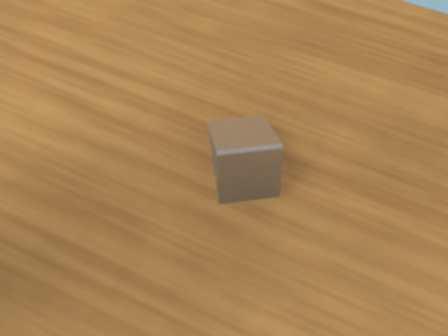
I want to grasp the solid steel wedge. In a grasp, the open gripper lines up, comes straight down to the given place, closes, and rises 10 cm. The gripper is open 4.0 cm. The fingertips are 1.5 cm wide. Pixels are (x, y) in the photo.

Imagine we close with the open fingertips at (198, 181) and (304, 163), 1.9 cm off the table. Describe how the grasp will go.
It's held firmly, and lifts cleanly.
